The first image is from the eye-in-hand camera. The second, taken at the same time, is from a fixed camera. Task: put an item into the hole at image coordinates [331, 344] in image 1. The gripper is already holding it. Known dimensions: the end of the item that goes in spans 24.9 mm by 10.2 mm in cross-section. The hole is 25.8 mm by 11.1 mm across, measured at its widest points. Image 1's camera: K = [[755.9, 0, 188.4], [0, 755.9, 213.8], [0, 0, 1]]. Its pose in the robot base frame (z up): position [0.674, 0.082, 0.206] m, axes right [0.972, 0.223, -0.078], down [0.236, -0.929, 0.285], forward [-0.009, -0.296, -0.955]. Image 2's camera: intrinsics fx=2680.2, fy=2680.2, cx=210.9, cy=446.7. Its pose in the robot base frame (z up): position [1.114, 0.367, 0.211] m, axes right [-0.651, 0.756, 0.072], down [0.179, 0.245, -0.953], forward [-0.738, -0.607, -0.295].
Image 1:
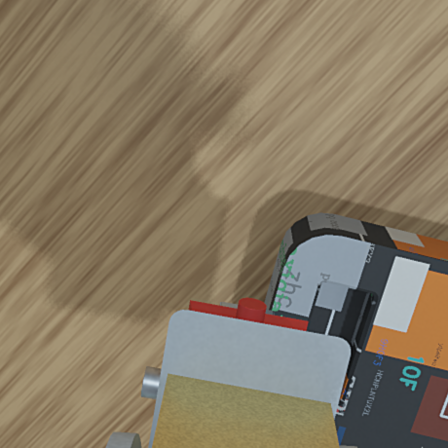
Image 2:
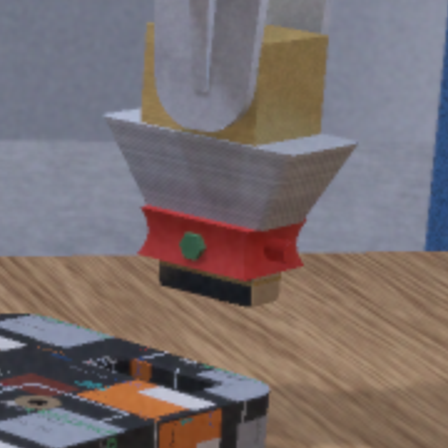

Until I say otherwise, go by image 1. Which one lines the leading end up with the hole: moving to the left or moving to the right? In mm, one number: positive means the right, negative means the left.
19

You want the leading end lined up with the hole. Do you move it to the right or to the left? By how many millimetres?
19 mm right

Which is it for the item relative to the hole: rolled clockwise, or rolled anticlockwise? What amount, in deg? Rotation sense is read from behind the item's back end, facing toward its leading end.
4° anticlockwise

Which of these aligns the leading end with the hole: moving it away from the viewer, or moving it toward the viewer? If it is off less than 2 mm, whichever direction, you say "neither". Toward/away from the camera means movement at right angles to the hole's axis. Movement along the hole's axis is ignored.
away

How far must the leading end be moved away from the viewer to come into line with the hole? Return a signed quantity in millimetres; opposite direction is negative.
5

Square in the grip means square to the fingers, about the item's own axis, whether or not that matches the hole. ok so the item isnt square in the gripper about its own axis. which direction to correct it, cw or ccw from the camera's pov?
ccw

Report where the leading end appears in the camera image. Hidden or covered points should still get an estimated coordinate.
[235, 362]

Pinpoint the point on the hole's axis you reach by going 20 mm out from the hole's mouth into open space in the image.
[342, 393]

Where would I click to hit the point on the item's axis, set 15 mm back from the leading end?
[234, 402]

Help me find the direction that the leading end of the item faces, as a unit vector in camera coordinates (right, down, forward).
[0.08, -0.29, 0.96]

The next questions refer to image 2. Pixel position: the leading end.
[218, 293]

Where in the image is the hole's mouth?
[158, 373]

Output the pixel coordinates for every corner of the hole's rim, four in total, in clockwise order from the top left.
[94, 363], [130, 355], [222, 383], [187, 392]

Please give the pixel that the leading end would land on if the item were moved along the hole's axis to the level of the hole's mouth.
[213, 356]

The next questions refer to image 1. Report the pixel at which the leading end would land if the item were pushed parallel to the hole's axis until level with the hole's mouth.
[237, 330]
